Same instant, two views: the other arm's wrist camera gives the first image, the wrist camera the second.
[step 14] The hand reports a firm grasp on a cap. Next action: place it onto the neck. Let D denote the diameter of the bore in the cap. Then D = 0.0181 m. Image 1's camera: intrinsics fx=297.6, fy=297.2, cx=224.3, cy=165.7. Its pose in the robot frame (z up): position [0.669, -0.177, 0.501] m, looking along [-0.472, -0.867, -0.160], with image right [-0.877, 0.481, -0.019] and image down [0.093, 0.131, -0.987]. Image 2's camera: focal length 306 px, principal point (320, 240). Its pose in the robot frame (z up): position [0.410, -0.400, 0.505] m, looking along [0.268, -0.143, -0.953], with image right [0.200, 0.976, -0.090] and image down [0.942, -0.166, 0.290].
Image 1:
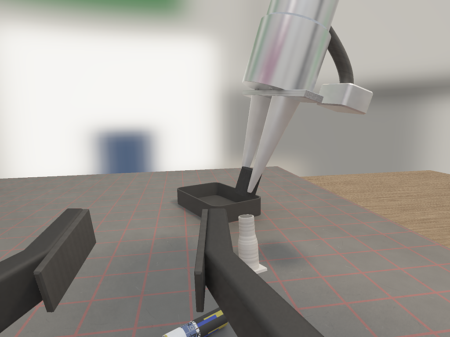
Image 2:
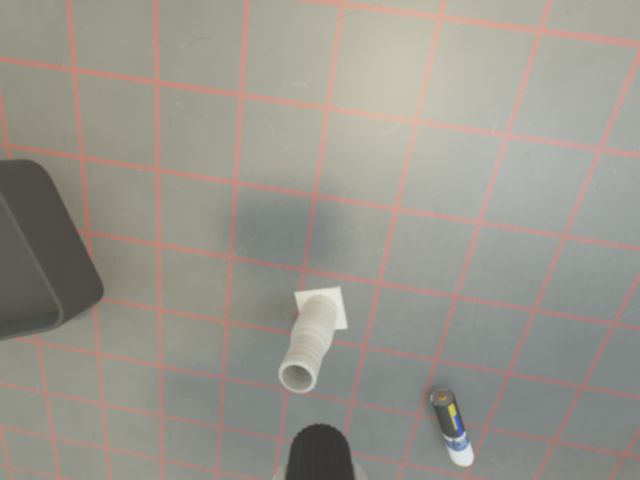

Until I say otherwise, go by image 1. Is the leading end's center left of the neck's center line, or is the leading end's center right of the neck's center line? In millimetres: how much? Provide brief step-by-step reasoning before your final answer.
Leading end at (244, 194), neck at (246, 216)
Gap along the axis ≈ 27.3 mm
Pushed straight on, it lands at (246, 220)
Its miss has a component of 0.3 px left
Scale that way ≈ 0.95 px/mm
Offset = 0.3 / 0.95 = 0.3 mm
Answer: left, 0.3 mm
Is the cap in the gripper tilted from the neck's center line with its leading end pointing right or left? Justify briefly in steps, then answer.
Leading end at (244, 194)
20 mm back along its center line: (250, 175)
If it were straight, that would be at (243, 174)
The difference has a component of 7.0 px right
At about 0.99 px/mm, that's 7.0 / 0.99 = 7.1 mm
Its back end leans asin(7.1 / 20) = 21° that way, so its leading end points left
Answer: left
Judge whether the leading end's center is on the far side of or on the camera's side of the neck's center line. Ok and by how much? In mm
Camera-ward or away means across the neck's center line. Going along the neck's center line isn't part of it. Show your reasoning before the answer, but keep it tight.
Image 1: leading end at (244, 194), neck at (246, 216)
Image 2: leading end at (319, 453), neck at (296, 377)
Let g be the gap along the axis, d the offset away from image 1's camera, and s the offset to the right in image 1
s ≈ -0.3 mm
In image 1 it looks 22.5 mm out along the axis: 0.97 g + 0.24 d = 22.5
In image 2 it looks 16.6 mm across the axis (right is positive): -1.0 d + 0.05 s = 16.6
Solving: g = 27.3 mm, d = -16.6 mm
Answer: camera's side, 16.6 mm
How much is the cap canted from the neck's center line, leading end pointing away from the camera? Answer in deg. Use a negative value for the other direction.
+4
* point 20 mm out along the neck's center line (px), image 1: (245, 198)
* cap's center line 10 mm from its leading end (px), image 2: (319, 475)
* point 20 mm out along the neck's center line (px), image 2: (283, 416)
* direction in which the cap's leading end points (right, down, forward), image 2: [0.00, 0.00, 1.00]
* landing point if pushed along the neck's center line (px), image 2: (331, 393)
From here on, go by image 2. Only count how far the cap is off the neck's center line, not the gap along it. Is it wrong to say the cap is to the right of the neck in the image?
No
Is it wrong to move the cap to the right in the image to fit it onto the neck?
Yes
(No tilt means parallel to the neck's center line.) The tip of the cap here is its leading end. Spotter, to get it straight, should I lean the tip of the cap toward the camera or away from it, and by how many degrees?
Toward the camera, 20°
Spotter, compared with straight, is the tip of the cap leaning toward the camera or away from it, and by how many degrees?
Away from the camera, 20°
